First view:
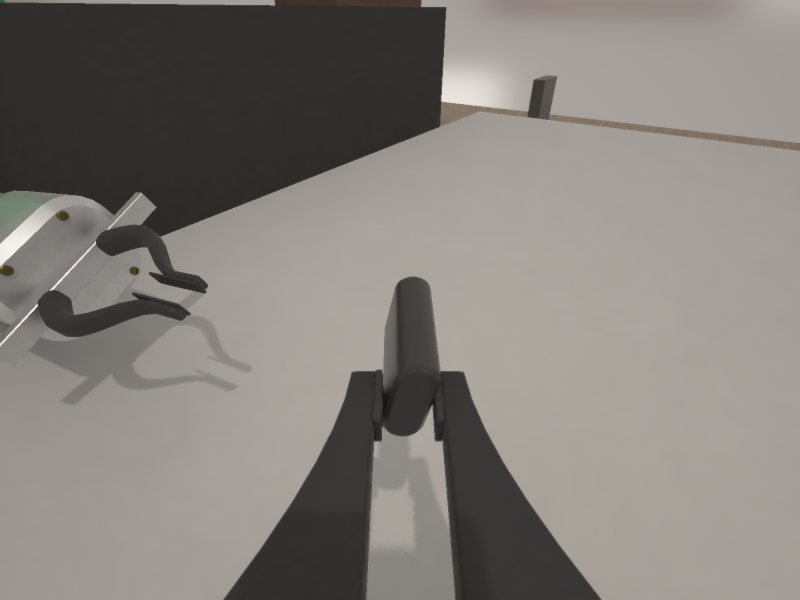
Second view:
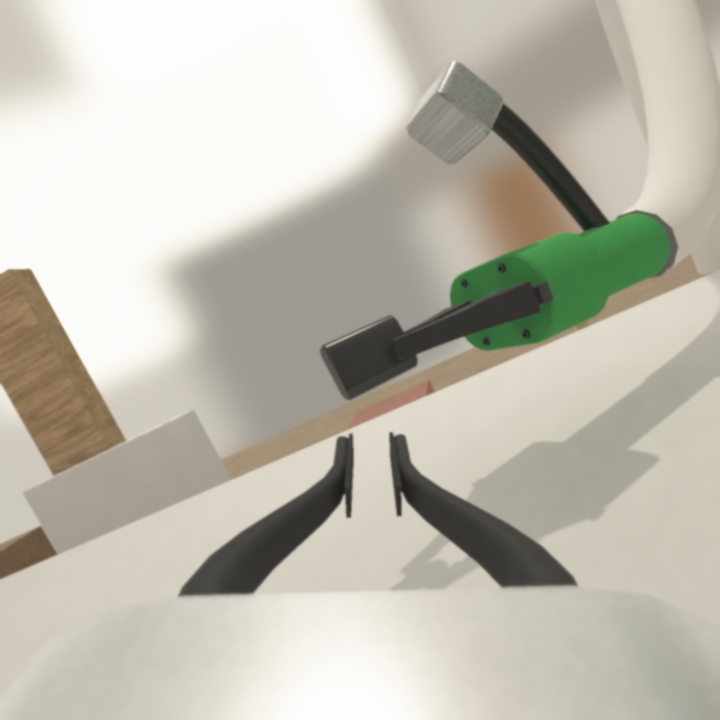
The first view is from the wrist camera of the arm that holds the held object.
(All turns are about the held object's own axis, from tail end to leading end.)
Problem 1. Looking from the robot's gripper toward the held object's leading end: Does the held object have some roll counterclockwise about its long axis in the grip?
No
